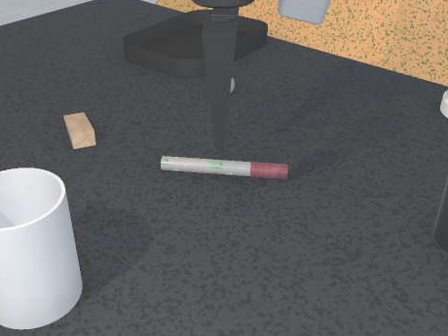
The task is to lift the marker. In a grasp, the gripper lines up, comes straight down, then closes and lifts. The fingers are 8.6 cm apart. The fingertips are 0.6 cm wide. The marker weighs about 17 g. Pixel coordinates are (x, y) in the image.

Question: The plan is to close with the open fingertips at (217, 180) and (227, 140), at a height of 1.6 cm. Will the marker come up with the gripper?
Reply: No.
